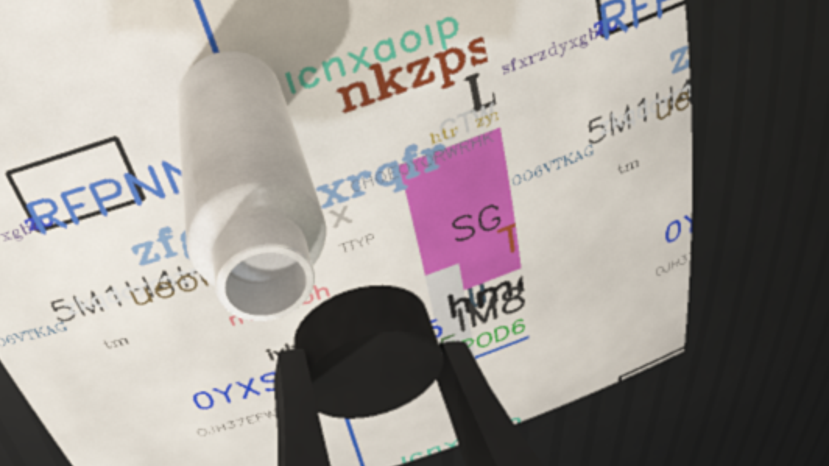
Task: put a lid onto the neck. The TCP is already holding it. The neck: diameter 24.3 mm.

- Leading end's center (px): [361, 331]
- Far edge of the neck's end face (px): [275, 318]
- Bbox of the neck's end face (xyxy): [217, 247, 313, 320]
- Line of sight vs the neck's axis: 40°

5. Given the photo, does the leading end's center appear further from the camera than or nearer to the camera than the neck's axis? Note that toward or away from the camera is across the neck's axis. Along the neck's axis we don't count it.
Nearer

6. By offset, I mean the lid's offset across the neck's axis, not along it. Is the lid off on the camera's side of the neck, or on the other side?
the camera's side

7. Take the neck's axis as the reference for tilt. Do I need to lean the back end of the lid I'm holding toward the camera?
Yes.

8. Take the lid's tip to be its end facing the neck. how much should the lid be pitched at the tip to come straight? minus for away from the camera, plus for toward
-7°
